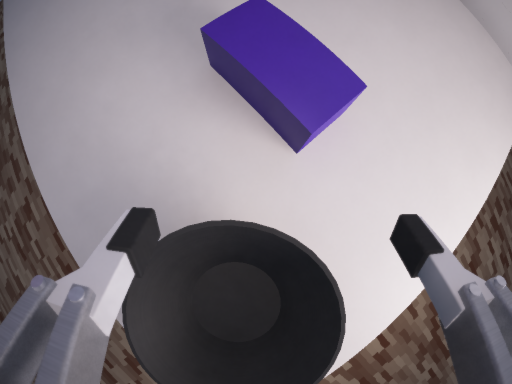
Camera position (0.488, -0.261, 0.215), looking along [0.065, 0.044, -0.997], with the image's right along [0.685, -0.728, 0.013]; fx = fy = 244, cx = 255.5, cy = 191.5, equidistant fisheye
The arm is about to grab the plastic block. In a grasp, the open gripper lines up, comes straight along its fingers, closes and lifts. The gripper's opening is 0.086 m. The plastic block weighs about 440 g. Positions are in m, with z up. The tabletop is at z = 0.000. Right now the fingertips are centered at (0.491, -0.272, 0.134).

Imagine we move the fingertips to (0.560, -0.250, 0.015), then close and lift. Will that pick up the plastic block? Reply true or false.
false
